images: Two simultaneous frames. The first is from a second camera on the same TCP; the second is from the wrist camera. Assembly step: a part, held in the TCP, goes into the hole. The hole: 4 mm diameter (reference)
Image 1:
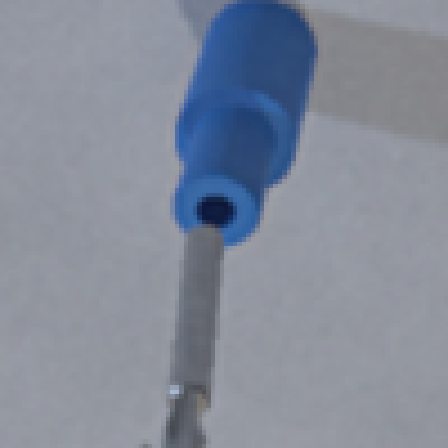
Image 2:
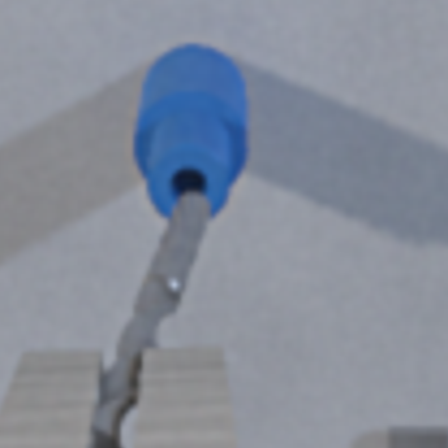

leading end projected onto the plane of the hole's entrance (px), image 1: (214, 205)
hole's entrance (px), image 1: (216, 212)
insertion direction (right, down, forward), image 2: [-0.01, -0.28, 0.96]
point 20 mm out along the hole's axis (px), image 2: (184, 253)
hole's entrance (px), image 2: (188, 186)
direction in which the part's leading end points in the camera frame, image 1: [0.01, -0.60, 0.80]
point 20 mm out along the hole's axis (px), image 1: (183, 329)
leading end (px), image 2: (193, 209)
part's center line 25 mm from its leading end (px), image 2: (156, 303)
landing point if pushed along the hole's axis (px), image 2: (194, 189)
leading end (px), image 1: (204, 239)

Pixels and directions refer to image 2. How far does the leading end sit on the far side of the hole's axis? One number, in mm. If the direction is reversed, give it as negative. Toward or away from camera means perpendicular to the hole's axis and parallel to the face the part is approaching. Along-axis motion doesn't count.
0

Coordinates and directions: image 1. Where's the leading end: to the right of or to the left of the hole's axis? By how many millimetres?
0 mm

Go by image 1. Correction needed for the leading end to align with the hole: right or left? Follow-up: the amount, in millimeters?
0 mm
